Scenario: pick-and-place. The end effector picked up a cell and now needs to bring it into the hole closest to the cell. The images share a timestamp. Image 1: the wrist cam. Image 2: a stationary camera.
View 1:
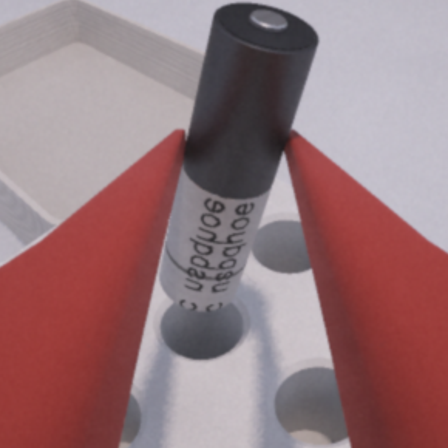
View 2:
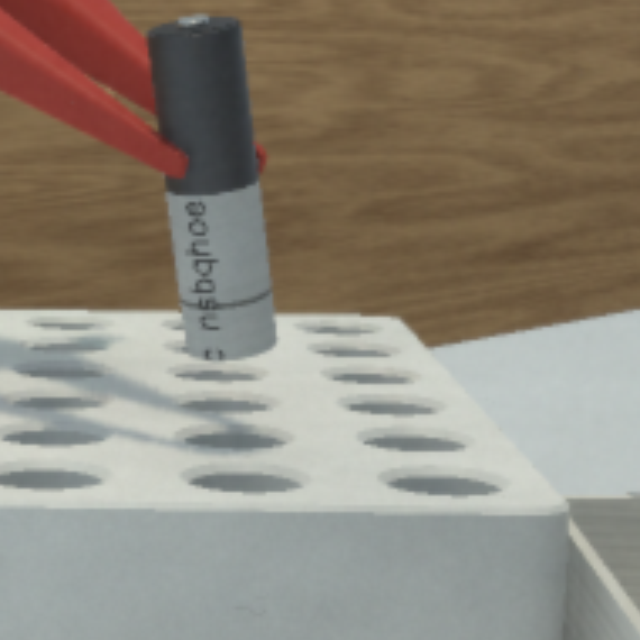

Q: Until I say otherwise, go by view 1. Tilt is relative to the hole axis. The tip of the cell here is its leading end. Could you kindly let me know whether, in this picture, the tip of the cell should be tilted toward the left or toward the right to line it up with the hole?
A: The tip should be tilted toward the right.

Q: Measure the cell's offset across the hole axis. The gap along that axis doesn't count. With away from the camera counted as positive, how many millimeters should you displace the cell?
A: 1.4 mm

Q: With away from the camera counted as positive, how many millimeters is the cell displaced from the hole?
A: -1.4 mm
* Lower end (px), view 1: (198, 280)
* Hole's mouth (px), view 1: (201, 321)
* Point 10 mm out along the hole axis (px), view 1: (200, 297)
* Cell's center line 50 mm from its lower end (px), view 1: (247, 98)
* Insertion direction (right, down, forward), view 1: [0.00, 0.80, 0.60]
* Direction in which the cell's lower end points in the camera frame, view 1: [-0.21, 0.80, 0.57]
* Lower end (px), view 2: (232, 347)
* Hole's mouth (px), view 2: (234, 436)
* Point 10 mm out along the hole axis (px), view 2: (236, 387)
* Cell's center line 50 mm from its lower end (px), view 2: (202, 102)
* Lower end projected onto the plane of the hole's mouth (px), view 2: (229, 434)
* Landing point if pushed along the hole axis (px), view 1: (201, 326)

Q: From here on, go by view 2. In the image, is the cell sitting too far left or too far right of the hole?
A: Left

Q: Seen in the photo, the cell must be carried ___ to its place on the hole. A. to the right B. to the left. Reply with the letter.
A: A
